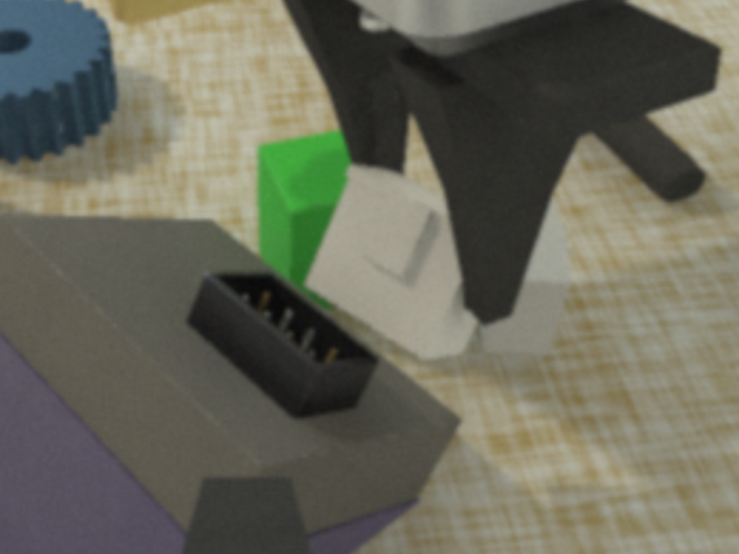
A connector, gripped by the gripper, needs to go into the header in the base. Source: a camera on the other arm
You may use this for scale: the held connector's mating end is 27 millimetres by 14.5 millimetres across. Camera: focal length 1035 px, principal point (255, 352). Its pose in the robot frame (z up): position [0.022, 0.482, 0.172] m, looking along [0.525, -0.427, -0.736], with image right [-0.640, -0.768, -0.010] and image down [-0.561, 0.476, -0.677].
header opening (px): (292, 315)
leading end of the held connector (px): (382, 320)
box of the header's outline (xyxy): [213, 273, 373, 363]
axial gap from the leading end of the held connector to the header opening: 3.5 mm
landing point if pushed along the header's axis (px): (374, 336)
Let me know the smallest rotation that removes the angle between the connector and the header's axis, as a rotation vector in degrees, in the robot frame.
[-3, -4, -2]
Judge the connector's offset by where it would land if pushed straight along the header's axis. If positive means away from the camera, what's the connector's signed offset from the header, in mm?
+7.6 mm
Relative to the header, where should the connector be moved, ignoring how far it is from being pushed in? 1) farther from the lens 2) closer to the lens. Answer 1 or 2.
2
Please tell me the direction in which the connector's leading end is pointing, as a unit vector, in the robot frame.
[-0.08, 0.54, -0.84]
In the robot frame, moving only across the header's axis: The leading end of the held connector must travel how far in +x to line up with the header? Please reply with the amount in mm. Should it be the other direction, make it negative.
8.4
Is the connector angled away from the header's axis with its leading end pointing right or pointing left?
right
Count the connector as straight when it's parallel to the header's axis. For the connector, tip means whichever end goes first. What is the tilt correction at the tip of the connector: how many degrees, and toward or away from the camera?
5° away from the camera
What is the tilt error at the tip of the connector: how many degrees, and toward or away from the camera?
5° toward the camera
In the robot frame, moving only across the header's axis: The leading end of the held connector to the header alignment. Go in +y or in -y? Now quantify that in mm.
+y, 12.3 mm
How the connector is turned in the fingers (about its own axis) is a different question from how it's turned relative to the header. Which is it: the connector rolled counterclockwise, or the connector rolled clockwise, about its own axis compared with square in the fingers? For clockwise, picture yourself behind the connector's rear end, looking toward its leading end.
counterclockwise
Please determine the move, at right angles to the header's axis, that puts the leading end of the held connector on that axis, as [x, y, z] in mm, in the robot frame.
[8.4, 12.3, 7.1]
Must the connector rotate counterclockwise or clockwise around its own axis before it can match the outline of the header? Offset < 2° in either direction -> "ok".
clockwise
